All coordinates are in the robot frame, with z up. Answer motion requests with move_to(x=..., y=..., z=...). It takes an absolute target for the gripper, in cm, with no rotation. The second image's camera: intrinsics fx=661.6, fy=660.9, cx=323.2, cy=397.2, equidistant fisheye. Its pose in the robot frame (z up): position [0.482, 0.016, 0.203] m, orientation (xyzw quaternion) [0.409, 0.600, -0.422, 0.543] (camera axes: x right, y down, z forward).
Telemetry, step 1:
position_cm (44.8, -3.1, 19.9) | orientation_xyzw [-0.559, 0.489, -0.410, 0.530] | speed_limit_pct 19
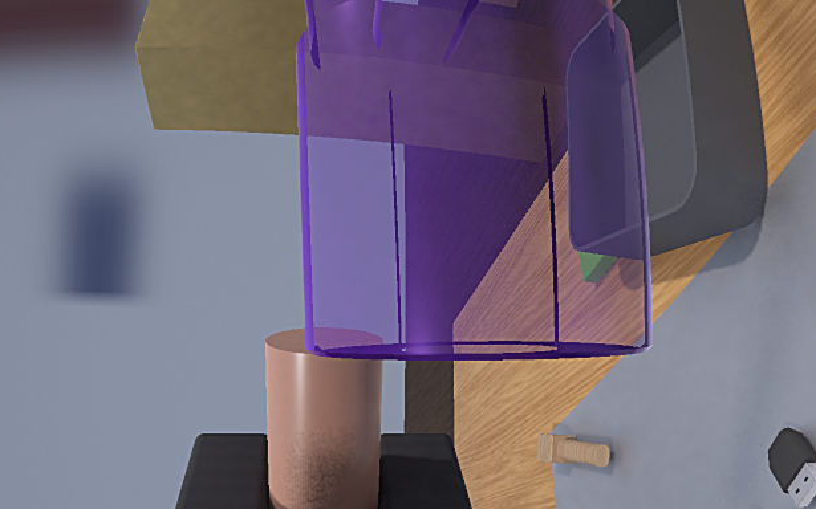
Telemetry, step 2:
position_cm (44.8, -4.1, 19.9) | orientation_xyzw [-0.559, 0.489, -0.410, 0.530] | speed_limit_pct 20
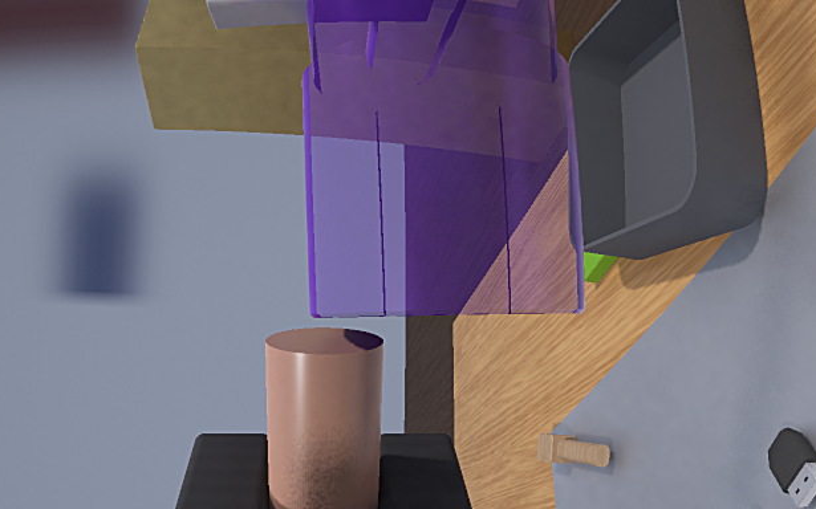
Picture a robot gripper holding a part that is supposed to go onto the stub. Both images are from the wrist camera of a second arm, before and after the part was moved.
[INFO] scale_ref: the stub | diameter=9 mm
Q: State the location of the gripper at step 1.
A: (44.8, -3.1, 19.9)
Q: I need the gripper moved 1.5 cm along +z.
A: move_to(x=44.8, y=-4.1, z=21.4)
